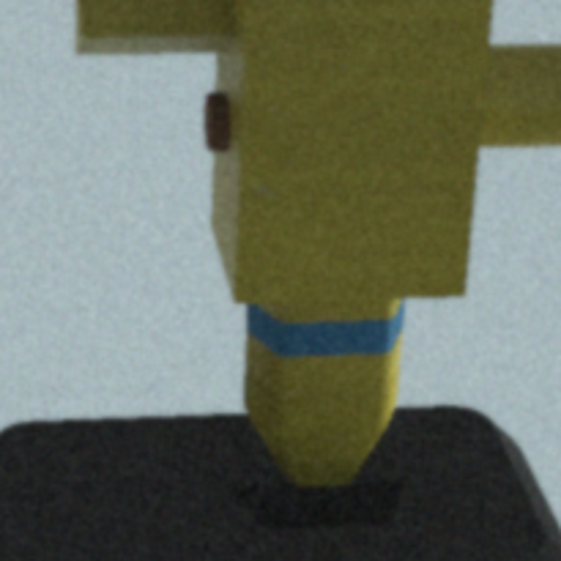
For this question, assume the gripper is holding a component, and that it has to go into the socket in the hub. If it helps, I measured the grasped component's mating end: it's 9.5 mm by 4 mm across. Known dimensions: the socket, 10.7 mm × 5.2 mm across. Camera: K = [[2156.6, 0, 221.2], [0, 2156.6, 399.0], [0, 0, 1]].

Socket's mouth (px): [322, 499]
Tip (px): [320, 477]
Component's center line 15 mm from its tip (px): [334, 255]
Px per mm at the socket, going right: 16.6
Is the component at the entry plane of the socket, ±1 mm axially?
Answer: Yes
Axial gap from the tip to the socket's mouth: 0.2 mm
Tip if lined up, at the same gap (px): [322, 497]
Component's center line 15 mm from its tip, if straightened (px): [334, 254]
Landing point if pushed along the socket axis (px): [320, 479]
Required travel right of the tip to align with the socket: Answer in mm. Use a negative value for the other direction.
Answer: 0.2
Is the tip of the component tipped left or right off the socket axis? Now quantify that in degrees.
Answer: 0°
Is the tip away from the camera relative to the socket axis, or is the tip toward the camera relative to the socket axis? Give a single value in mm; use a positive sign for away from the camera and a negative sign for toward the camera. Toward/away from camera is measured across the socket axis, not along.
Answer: 2.3
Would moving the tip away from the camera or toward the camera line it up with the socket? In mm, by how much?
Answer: 2.3 mm toward
